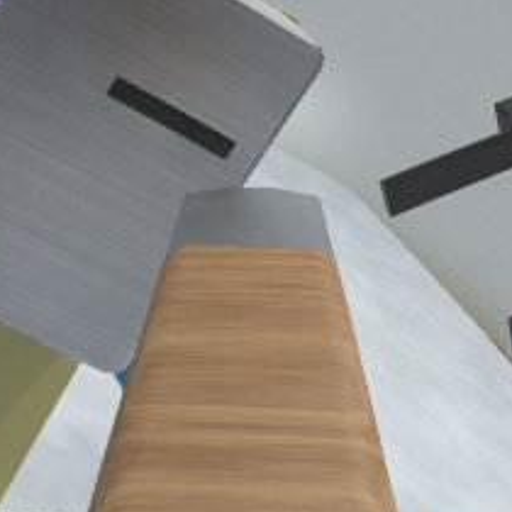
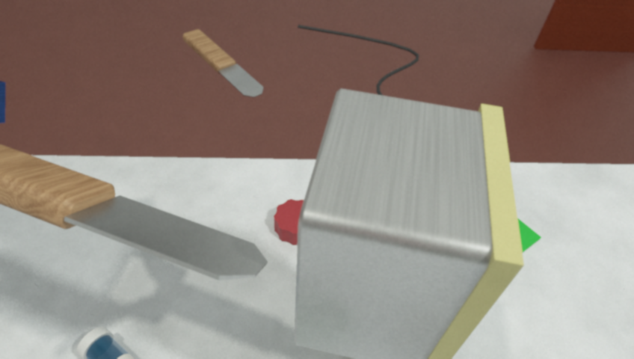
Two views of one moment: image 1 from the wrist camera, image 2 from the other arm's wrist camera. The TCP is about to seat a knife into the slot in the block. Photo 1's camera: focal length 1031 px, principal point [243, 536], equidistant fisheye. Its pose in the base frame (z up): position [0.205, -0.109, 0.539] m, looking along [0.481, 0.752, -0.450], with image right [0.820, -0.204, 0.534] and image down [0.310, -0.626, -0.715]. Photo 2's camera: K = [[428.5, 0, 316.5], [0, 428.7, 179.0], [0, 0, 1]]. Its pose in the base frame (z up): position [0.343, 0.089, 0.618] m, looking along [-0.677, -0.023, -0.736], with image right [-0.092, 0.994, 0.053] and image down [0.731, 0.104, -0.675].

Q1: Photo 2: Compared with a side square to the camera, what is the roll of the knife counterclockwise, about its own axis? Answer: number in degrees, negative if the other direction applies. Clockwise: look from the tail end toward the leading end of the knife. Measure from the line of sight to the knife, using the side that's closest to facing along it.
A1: -32
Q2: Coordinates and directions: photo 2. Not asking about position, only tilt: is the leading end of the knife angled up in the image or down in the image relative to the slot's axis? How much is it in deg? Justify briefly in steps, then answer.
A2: Leading end at [261, 269]
50 mm back along its center line: [122, 217]
If it were straight, that would be at [109, 236]
The difference has a component of 20.6 px up in the image
At about 3.18 px/mm, that's 20.6 / 3.18 = 6.5 mm
Its tail end leans asin(6.5 / 50) = 7° that way, so its leading end points down in the image
Answer: 7 deg down
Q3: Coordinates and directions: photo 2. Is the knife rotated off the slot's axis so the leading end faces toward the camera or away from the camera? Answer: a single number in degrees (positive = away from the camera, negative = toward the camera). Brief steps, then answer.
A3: Leading end at [261, 269]
50 mm back along its center line: [122, 217]
If it were straight, that would be at [109, 236]
The difference has a component of 6.2 px away from the camera
At about 1.65 px/mm, that's 6.2 / 1.65 = 3.8 mm
Its tail end leans asin(3.8 / 50) = 4° that way, so its leading end points toward the camera
Answer: -4
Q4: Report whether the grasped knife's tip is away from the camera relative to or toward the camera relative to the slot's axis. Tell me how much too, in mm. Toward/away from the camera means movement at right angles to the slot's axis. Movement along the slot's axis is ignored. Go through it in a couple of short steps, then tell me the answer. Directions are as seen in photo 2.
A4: Photo 2: leading end at [261, 269], slot at [309, 223]
Photo 1: leading end at [252, 189], slot at [172, 118]
Let g be the gap along the axis, d the offset away from photo 2's camera, and s the offset downward in photo 2
s ≈ 16.9 mm
In photo 2 it looks 11.7 mm out along the axis: 1.0 g - 0.1 d + 0.01 s = 11.7
In photo 1 it looks 12.2 mm across the axis (right is positive): -0.97 d + 0.26 s = 12.2
Solving: g = 10.7 mm, d = -8.0 mm
Answer: 8.0 mm toward
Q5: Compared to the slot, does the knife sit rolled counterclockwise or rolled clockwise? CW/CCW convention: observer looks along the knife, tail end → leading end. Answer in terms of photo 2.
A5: counterclockwise
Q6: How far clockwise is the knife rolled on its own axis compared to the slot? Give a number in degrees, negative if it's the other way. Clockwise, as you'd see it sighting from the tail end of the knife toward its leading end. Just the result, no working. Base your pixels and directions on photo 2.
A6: -31
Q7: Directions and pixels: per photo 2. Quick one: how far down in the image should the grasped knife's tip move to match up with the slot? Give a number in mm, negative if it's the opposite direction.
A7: -16.9
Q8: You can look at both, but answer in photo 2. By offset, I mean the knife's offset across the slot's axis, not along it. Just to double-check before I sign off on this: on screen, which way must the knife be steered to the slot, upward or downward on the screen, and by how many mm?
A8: Upward, 16.9 mm
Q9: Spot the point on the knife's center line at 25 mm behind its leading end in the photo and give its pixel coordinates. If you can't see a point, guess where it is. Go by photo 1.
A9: [251, 220]
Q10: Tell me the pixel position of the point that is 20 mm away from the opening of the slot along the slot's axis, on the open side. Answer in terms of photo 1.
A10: [177, 143]
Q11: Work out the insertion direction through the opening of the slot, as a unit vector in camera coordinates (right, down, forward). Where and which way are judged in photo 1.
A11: [-0.11, -0.59, 0.80]
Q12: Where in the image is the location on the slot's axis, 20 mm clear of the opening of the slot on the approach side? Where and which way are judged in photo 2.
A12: [251, 211]
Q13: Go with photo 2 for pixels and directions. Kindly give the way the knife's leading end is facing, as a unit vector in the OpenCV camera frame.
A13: [0.94, 0.30, -0.19]
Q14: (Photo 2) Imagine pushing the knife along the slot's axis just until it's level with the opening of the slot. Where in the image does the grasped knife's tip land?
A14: [296, 276]
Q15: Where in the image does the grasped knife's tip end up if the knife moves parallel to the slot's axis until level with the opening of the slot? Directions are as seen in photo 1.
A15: [246, 174]
